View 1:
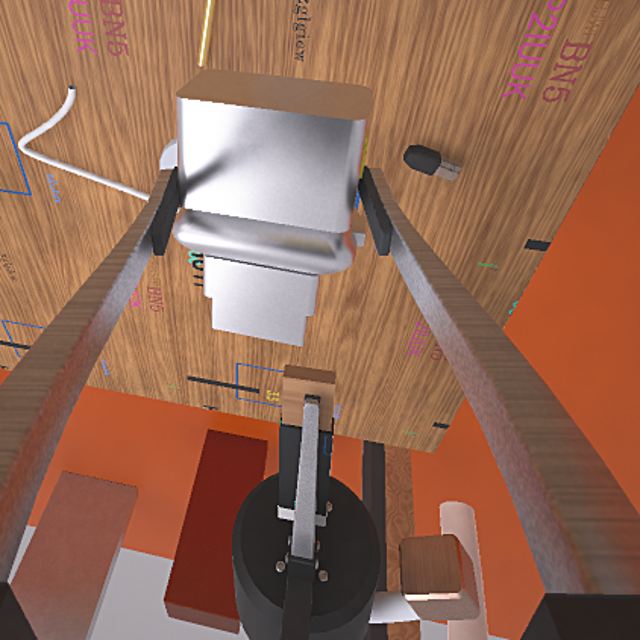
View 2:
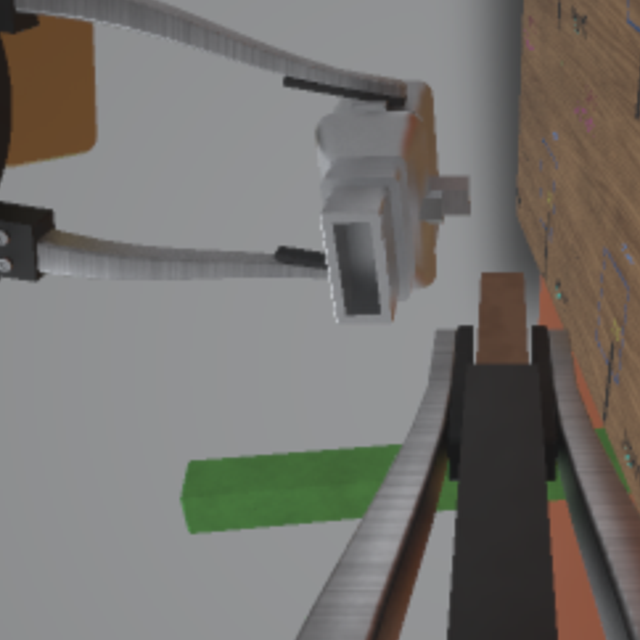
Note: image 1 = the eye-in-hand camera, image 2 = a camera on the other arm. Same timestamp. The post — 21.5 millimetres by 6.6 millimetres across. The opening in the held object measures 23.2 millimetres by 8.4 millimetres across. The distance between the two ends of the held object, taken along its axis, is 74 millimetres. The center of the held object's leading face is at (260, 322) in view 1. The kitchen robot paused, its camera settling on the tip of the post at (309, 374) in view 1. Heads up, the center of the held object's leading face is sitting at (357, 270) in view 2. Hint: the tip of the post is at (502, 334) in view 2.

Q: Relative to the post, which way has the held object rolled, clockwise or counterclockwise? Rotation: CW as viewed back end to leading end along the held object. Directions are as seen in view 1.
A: clockwise
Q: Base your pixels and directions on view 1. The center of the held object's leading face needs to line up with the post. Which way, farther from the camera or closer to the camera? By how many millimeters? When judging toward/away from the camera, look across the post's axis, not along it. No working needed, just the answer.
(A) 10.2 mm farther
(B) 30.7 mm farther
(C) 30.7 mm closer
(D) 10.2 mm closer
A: B
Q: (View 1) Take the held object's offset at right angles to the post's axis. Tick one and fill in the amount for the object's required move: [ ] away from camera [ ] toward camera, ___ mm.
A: Away from camera, 30.7 mm
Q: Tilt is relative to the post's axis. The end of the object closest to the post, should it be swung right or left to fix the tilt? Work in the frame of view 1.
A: It should be swung right.
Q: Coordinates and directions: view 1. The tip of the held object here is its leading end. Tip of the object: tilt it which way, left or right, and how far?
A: 4° to the right
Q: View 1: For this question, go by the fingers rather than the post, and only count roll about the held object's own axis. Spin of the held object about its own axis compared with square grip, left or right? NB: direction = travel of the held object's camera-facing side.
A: left
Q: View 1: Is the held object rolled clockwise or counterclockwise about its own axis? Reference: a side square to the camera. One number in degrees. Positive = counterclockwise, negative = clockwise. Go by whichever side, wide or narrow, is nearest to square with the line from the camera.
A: -9
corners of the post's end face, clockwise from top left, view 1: (285, 364), (336, 371), (335, 384), (282, 376)
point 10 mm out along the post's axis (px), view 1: (310, 357)
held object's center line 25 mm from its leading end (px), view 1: (265, 257)
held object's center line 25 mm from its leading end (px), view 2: (372, 224)
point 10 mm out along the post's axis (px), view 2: (502, 307)
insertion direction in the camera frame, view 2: [0.00, 0.49, -0.87]
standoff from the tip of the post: 57.8 mm
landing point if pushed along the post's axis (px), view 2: (308, 406)
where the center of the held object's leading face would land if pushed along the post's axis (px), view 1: (263, 439)
